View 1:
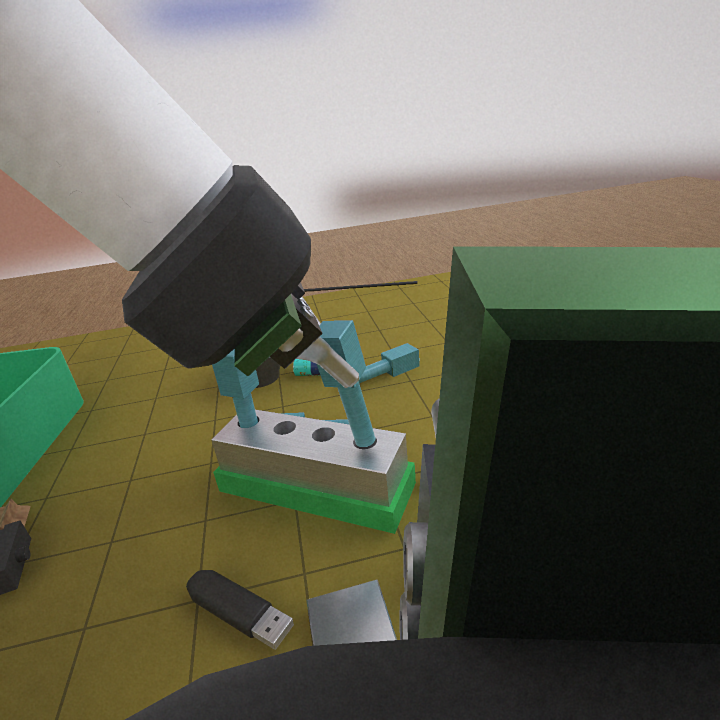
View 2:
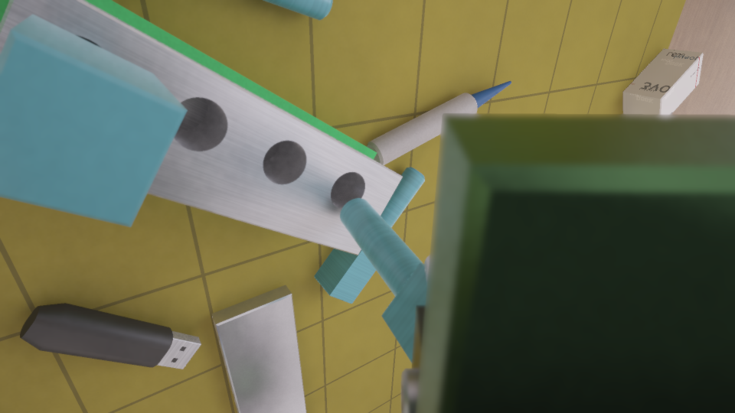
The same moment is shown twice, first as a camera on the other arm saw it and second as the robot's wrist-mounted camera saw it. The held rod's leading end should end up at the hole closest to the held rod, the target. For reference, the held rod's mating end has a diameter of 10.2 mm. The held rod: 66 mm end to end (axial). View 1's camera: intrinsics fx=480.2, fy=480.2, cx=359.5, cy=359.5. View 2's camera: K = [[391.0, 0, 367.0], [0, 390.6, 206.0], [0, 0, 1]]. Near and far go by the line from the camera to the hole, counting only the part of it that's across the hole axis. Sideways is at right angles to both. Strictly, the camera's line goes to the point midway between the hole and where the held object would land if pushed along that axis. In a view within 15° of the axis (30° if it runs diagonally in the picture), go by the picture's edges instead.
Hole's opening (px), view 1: (365, 441)
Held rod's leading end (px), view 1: (365, 441)
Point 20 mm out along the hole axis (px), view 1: (361, 409)
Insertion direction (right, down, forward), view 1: [0.10, 0.87, 0.48]
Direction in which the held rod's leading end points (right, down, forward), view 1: [0.24, 0.82, 0.52]
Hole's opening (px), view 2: (348, 190)
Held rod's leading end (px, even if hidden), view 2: (353, 210)
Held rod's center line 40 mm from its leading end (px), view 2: (422, 295)
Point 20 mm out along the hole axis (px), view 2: (386, 218)
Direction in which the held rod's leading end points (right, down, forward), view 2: [-0.42, -0.48, 0.77]
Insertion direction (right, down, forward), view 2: [-0.55, -0.41, 0.73]
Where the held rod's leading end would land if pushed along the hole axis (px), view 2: (347, 205)
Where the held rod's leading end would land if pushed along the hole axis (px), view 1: (366, 447)
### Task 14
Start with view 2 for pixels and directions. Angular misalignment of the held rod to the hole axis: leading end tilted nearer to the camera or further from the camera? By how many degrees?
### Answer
Further, 4 degrees
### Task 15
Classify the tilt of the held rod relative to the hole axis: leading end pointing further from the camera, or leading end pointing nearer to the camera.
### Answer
Further
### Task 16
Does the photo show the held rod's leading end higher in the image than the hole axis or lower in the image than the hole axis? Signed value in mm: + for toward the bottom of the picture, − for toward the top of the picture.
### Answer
4
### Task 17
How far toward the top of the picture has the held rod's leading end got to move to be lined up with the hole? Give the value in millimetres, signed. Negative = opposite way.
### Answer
4
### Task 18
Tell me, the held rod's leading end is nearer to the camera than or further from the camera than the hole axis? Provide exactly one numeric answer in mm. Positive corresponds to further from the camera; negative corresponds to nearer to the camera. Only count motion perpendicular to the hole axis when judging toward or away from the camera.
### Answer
3
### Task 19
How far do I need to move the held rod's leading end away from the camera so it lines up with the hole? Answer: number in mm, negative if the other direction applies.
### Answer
-3
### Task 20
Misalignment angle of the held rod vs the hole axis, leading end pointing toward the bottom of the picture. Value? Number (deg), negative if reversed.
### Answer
-8
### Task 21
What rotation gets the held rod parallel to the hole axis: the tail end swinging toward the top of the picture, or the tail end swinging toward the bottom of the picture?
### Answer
Up
